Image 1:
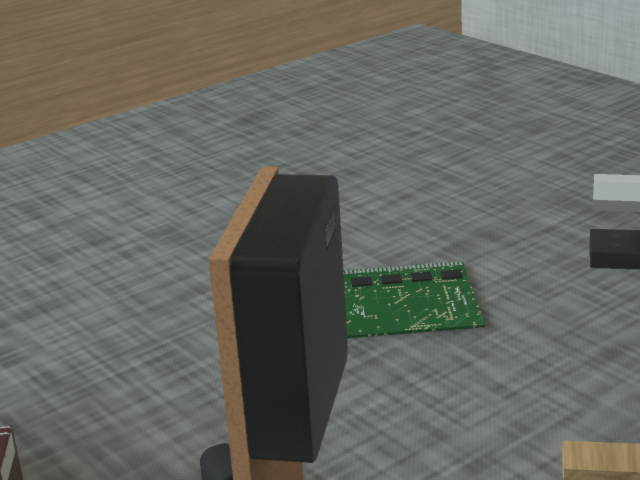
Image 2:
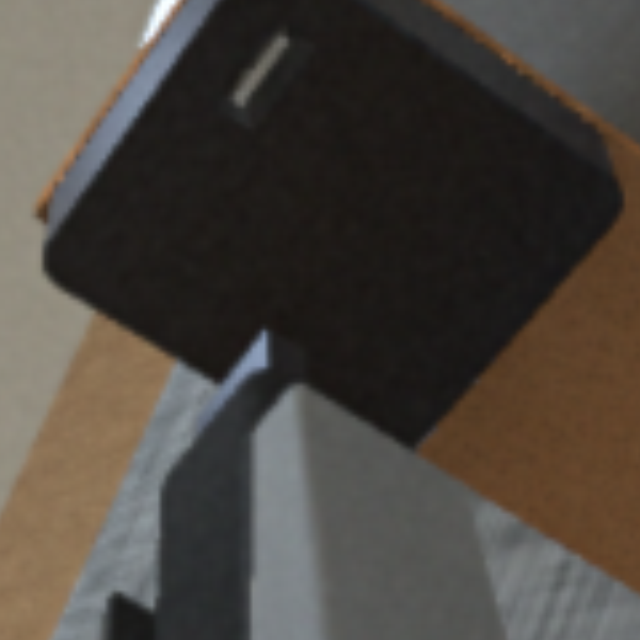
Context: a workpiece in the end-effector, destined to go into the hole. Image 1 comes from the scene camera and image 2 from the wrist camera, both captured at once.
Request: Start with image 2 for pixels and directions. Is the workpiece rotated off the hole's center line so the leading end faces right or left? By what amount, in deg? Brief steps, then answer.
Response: Leading end at [250, 385]
10 mm back along its center line: [251, 441]
If it were straight, that would be at [251, 441]
The difference has a component of 0.0 px right
At about 11.05 px/mm, that's 0.0 / 11.05 = 0.0 mm
Its rear end leans asin(0.0 / 10) = 0° that way
Answer: 0°
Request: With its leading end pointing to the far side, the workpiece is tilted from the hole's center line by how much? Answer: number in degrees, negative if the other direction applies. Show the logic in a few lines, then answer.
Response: Leading end at [250, 385]
10 mm back along its center line: [251, 441]
If it were straight, that would be at [251, 441]
The difference has a component of 0.0 px to the near side
At about 9.5 px/mm, that's 0.0 / 9.5 = 0.0 mm
Its rear end leans asin(0.0 / 10) = 0° that way
Answer: 0
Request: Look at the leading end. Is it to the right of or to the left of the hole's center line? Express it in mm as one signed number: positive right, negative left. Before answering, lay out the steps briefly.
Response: Leading end at [250, 385], hole at [266, 77]
Gap along the axis ≈ 62.7 mm
Pushed straight in, it lands at [245, 117]
Its miss has a component of 22.0 px left
Scale that way ≈ 8.53 px/mm
Offset = 22.0 / 8.53 = 2.6 mm
Answer: -2.6
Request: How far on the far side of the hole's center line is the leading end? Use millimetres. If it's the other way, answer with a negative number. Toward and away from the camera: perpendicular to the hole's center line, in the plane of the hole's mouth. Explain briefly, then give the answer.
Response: Image 2: leading end at [250, 385], hole at [266, 77]
Image 1: leading end at [590, 248], hole at [330, 228]
Let g be the gap along the axis, d the offset away from image 2's camera, and s the offset to the right in image 2
s ≈ -2.6 mm
In image 2 it looks 27.7 mm out along the axis: 0.37 g + 0.93 d + 0.01 s = 27.7
In image 1 it looks 60.8 mm out along the axis: 0.98 g - 0.08 d + 0.16 s = 60.8
Solving: g = 62.9 mm, d = 4.8 mm
Answer: +4.8
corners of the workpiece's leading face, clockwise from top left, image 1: [590, 228], [590, 251], [589, 268], [589, 245]
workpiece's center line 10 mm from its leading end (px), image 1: [633, 249]
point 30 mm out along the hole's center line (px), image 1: [452, 231]
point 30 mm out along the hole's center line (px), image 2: [270, 188]
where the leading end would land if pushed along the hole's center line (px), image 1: [326, 240]
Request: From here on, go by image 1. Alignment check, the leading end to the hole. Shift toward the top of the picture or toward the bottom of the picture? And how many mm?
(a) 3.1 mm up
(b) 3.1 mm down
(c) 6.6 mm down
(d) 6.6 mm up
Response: a
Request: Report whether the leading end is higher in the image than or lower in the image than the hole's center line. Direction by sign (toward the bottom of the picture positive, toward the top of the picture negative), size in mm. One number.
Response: +3.1
